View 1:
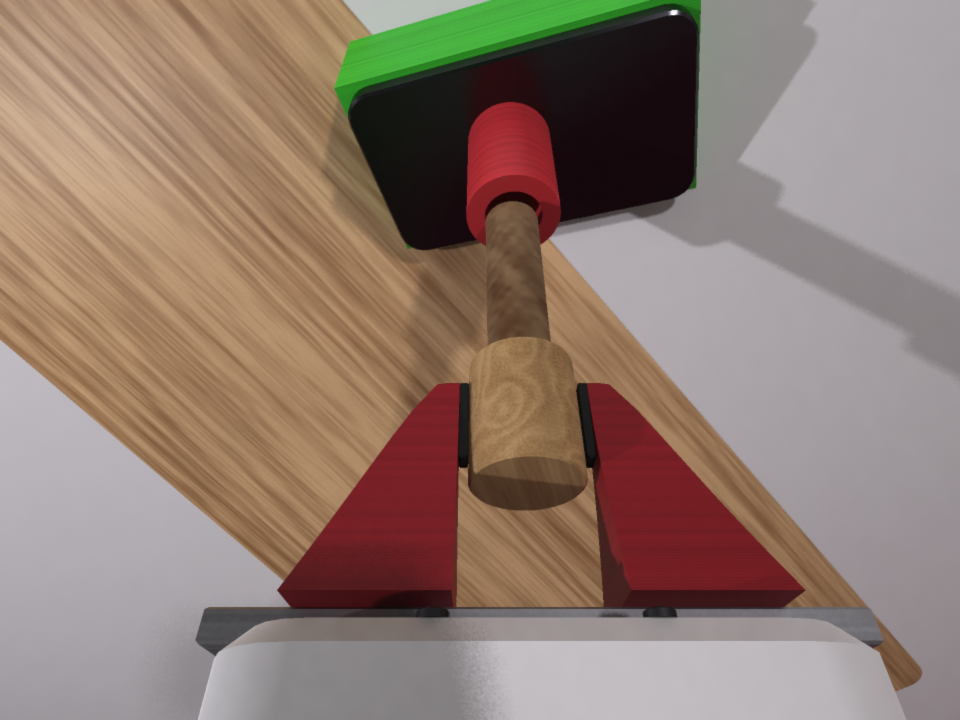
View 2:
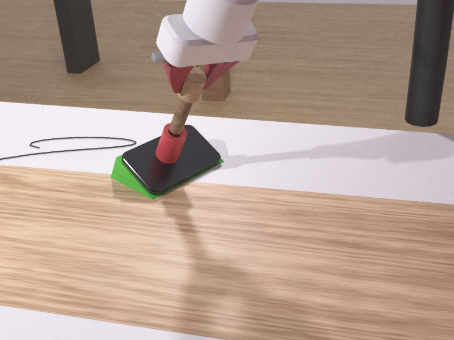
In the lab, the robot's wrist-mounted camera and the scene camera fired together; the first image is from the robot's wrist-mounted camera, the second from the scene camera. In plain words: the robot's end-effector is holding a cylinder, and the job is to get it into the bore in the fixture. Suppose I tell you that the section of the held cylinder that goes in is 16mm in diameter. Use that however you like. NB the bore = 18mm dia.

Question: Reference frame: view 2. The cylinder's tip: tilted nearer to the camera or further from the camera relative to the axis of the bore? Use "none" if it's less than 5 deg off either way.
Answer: none

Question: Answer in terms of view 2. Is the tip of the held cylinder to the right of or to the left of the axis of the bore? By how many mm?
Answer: Left, 0.8 mm

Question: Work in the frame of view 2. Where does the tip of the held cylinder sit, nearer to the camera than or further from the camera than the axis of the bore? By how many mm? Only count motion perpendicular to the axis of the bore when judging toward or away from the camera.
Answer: Nearer, 0.2 mm

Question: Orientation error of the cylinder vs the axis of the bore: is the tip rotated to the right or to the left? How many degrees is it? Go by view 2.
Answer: 0 deg
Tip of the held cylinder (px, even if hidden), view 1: (511, 220)
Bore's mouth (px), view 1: (513, 216)
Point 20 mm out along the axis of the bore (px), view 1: (516, 258)
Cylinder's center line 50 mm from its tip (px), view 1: (519, 342)
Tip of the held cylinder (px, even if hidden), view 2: (175, 130)
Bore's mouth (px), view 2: (175, 131)
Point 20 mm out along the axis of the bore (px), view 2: (179, 120)
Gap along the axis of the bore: 2.6 mm
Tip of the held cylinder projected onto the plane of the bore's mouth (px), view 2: (174, 131)
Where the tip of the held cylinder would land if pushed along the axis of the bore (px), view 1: (511, 215)
